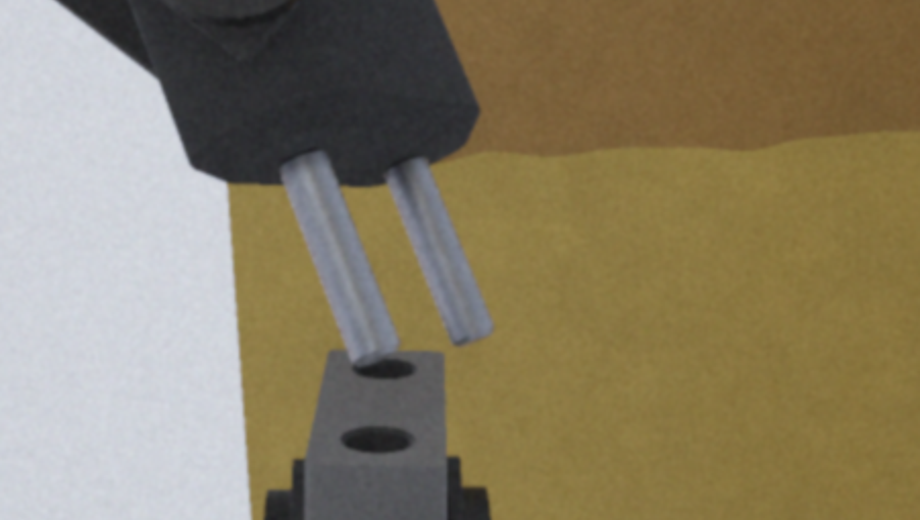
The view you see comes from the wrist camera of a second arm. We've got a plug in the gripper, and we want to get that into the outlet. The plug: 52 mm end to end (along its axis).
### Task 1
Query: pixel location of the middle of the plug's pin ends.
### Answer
[430, 349]
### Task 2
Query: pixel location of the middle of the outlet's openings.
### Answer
[381, 401]
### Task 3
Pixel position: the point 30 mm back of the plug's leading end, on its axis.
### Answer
[311, 48]
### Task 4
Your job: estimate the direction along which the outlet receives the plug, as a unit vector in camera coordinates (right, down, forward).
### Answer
[-0.01, 0.98, 0.18]
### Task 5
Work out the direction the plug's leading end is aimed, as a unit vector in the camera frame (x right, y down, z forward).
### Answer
[0.36, 0.90, -0.23]
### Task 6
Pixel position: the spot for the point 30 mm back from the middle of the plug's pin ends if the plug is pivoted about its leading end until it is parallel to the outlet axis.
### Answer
[434, 10]
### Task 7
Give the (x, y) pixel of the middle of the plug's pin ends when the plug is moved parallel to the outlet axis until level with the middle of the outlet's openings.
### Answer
[429, 414]
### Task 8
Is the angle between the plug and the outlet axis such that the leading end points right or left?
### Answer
Right
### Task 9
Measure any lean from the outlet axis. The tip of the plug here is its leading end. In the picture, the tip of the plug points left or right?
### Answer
right
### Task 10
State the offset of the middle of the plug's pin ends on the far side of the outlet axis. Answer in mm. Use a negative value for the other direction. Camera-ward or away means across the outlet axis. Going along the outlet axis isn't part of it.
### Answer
-3.2
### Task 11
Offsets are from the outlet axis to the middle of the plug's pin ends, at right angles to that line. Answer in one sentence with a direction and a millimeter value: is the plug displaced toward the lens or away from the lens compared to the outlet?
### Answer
It is displaced 3.2 mm toward the lens.
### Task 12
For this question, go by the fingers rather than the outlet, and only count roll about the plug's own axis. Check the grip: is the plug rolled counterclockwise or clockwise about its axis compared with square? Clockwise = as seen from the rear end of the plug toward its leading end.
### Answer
Clockwise
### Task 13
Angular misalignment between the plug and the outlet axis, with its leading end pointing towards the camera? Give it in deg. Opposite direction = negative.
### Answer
24
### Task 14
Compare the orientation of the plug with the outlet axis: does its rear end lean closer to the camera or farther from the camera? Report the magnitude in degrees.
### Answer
Farther, 24°
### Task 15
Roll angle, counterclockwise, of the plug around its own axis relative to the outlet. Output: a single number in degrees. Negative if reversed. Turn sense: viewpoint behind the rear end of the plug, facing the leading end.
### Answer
-24
